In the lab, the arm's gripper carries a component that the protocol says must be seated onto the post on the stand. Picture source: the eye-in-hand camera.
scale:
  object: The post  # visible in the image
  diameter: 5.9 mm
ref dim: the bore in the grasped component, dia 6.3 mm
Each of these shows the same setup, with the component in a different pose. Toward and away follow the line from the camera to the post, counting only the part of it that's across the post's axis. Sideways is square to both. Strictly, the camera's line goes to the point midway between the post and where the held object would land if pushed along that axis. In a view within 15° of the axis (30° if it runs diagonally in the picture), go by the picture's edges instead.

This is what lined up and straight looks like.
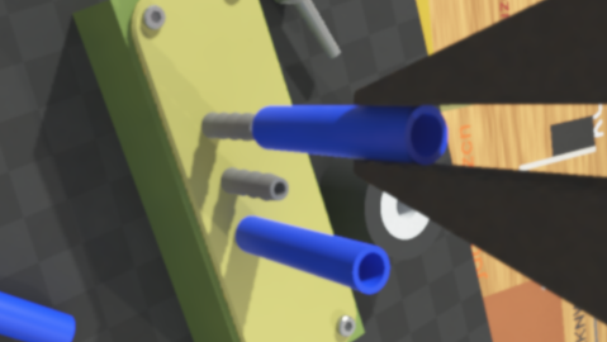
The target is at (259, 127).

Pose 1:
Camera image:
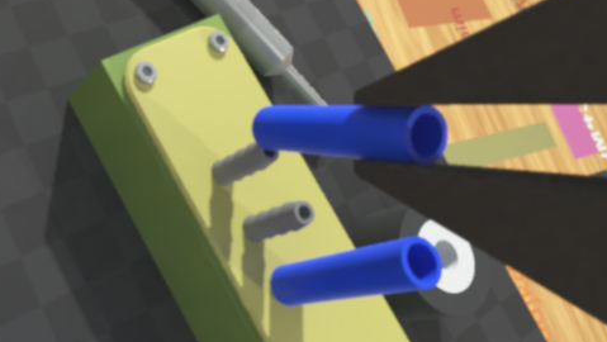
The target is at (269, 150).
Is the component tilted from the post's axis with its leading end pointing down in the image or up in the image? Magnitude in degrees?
Up, 19°
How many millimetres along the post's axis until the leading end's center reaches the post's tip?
2 mm

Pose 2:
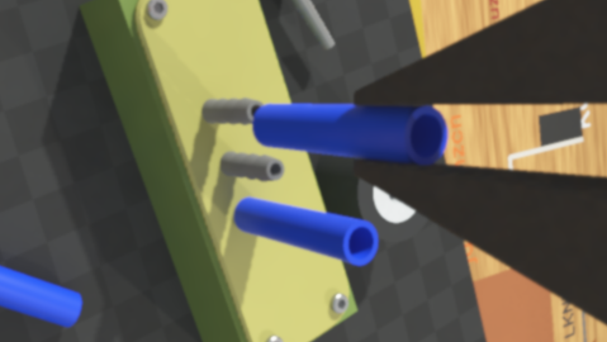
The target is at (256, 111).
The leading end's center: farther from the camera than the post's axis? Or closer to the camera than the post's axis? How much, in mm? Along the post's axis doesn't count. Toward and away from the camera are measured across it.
Closer, 4 mm
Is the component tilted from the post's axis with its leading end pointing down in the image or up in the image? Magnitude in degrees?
Up, 1°
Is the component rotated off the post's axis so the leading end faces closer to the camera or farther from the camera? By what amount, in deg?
0°
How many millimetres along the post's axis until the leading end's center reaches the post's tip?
10 mm

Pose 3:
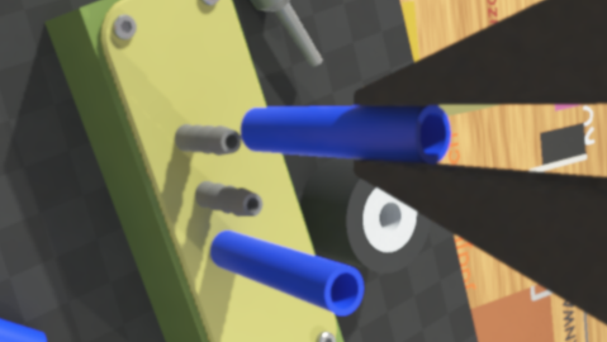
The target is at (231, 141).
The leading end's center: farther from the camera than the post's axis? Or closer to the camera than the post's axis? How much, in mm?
Farther, 4 mm
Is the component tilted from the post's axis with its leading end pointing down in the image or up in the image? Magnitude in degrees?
Down, 1°
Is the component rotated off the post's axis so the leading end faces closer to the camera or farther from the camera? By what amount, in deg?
Closer, 7°
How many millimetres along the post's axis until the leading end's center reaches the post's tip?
2 mm

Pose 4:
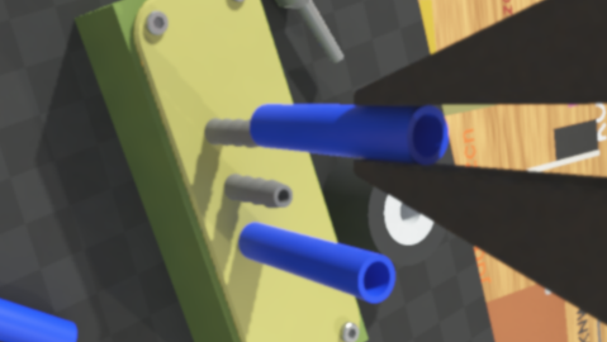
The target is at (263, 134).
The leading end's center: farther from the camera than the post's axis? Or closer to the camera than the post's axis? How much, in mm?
Closer, 1 mm
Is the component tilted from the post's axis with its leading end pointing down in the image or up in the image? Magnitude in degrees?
Up, 1°
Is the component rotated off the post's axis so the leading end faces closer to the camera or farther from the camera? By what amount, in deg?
Closer, 1°
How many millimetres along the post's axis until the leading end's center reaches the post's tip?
2 mm

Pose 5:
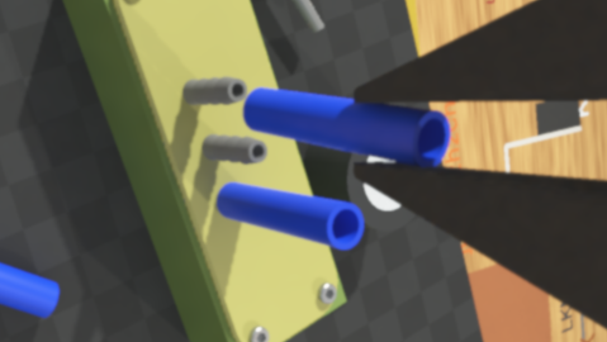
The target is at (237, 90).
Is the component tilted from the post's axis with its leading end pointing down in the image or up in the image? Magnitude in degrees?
Up, 7°
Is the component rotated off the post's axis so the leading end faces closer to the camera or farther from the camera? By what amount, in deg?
Closer, 6°
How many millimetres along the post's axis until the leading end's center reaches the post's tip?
7 mm

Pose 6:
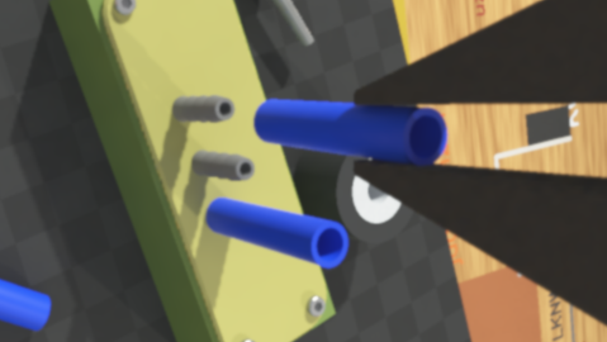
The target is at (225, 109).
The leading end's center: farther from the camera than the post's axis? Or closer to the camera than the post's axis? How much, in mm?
Farther, 4 mm
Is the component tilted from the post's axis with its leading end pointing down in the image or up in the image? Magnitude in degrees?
Up, 2°
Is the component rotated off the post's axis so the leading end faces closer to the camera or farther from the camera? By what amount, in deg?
Farther, 1°
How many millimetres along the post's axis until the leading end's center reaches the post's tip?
9 mm

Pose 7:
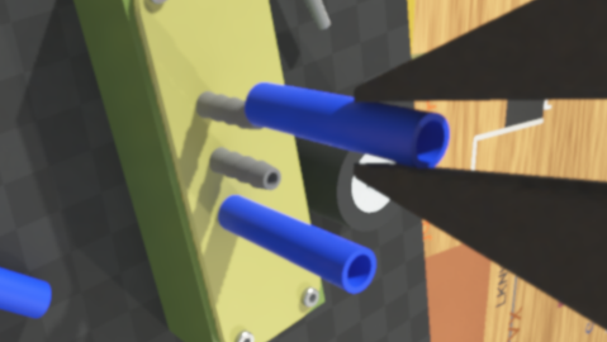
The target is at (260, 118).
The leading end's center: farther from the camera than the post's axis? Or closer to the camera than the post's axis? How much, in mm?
Closer, 1 mm
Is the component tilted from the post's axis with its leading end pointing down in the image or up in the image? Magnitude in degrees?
0°
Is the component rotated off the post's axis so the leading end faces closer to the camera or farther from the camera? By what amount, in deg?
0°
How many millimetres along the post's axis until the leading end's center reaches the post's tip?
0 mm
